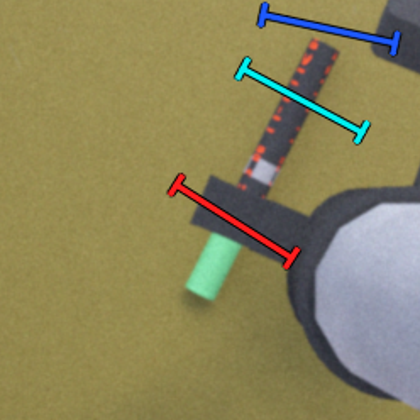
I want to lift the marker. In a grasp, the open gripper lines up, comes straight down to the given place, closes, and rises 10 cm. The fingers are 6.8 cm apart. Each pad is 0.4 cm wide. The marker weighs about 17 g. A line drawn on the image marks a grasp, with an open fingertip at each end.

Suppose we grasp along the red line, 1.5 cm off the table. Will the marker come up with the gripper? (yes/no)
no
